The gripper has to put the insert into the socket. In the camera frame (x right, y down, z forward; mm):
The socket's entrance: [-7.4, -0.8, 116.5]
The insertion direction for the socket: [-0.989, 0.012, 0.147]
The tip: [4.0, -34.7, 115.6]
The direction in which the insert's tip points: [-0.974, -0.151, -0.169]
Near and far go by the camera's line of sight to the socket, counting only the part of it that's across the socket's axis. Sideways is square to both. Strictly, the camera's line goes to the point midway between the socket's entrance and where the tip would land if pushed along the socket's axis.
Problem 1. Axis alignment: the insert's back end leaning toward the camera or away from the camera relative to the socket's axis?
Away

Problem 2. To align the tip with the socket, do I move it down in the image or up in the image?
Down

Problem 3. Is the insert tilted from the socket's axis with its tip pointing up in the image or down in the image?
Up

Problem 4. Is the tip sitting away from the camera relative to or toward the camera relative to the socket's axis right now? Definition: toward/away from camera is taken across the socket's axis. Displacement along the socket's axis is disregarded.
Away
